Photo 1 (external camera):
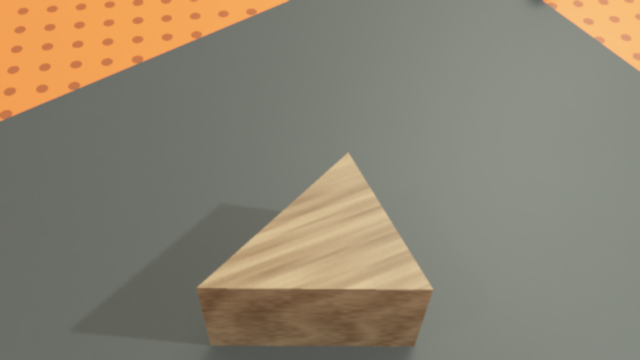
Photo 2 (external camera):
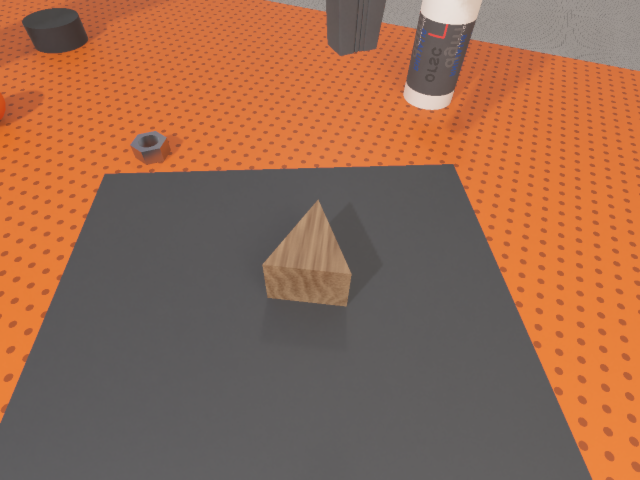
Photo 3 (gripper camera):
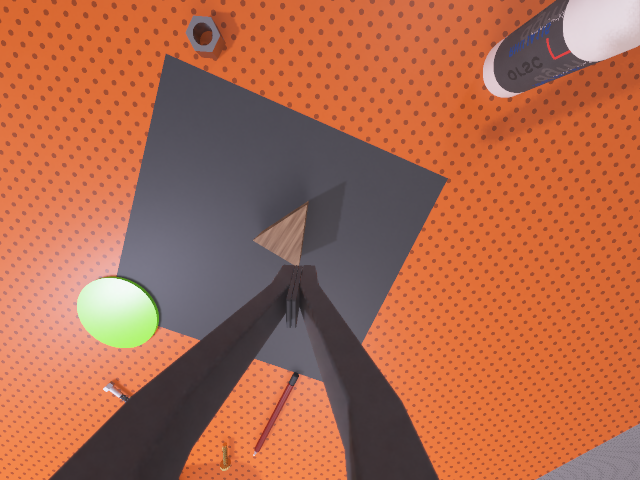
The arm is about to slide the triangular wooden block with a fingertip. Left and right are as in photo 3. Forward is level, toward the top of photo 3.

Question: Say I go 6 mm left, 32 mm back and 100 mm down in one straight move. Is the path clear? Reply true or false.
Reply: true
